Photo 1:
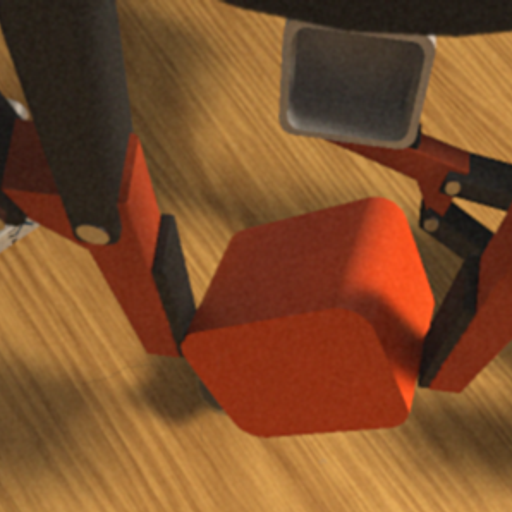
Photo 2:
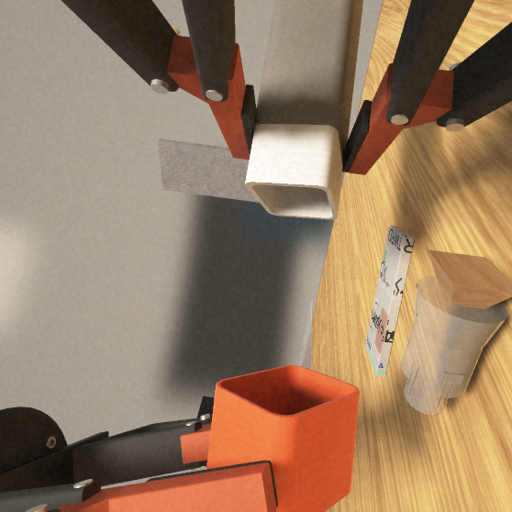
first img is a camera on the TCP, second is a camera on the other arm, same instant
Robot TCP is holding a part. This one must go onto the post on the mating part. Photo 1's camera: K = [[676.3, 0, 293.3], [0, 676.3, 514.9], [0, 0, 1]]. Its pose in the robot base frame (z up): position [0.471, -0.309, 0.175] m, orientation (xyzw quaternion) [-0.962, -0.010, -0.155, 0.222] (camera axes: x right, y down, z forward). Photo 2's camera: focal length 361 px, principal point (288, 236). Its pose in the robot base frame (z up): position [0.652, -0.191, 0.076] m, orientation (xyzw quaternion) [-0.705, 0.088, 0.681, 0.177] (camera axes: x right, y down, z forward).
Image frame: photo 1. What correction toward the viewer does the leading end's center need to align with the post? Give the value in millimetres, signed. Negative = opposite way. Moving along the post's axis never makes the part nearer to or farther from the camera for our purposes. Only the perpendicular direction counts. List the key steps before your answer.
Photo 1: leading end at (331, 276), post at (352, 88)
Photo 2: leading end at (290, 385), post at (295, 203)
Let g be the gap along the axis, d the offset away from photo 1's camera, and s the offset to the right in photo 1
s ≈ -0.4 mm
In photo 1 it looks 37.1 mm out along the axis: 0.48 g + 0.88 d = 37.1
In photo 2 it looks 61.1 mm out along the axis: 0.95 g - 0.08 d - 0.29 s = 61.1
Solving: g = 64.8 mm, d = 6.8 mm
Answer: 6.8

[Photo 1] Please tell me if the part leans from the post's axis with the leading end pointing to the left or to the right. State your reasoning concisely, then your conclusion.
Leading end at (331, 276)
30 mm back along its center line: (298, 372)
If it were straight, that would be at (320, 376)
The difference has a component of 22.2 px to the left
At about 4.75 px/mm, that's 22.2 / 4.75 = 4.7 mm
Its back end leans asin(4.7 / 30) = 9° that way, so its leading end points to the right
Answer: Right

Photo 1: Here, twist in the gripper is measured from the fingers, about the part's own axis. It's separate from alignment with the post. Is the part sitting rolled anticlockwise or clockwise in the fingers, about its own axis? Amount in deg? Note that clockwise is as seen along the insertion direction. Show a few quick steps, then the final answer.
Across its leading end, its midline runs from (252, 292) to (420, 258)
Square in the fingers, that would run from (242, 255) to (421, 298)
So it's rolled about 29° anticlockwise
Answer: Anticlockwise, 29 degrees

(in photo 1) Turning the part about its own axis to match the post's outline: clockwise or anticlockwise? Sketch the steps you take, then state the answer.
Across its leading end, its midline runs from (252, 292) to (420, 258)
Matched to the post, that would run from (242, 255) to (421, 298)
So it's rolled about 29° anticlockwise
Answer: Clockwise
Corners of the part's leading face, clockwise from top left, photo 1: (219, 234), (396, 188), (440, 317), (281, 342)
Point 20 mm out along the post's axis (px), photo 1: (348, 132)
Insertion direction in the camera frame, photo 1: [0.10, -0.87, 0.48]
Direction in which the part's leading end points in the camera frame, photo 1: [0.26, -0.84, 0.48]
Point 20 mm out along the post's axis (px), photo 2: (288, 254)
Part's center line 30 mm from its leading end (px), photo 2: (281, 477)
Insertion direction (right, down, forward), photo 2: [0.14, -0.97, 0.21]
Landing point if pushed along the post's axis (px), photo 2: (313, 204)
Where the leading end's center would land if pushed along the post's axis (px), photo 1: (348, 114)
